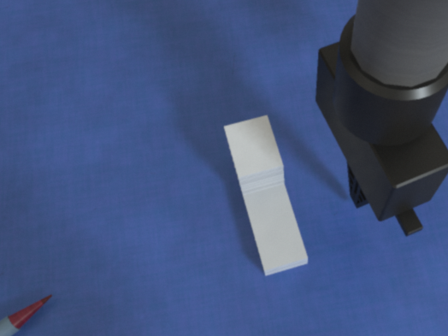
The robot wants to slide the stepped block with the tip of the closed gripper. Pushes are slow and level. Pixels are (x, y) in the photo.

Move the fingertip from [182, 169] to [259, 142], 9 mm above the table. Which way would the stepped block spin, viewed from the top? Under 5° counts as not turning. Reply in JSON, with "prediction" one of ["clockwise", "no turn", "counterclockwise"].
{"prediction": "clockwise"}
